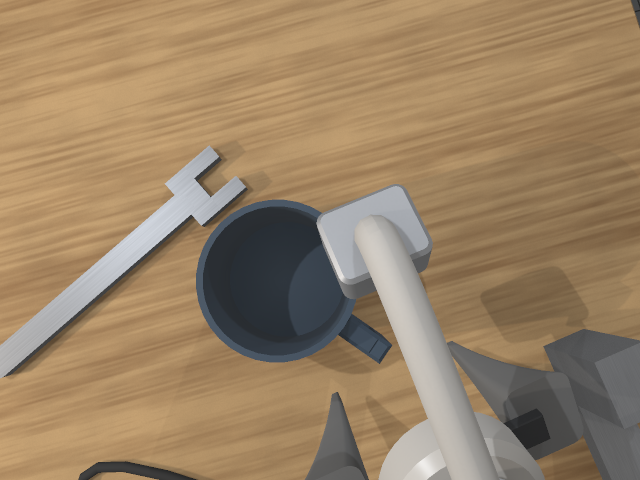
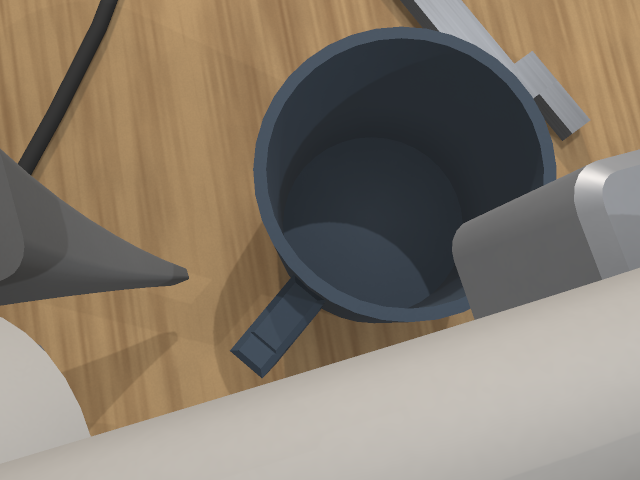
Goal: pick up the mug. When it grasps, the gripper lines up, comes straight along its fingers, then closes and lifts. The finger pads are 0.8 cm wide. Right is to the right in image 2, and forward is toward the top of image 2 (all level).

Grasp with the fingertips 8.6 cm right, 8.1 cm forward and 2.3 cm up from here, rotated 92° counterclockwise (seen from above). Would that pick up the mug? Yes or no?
Yes
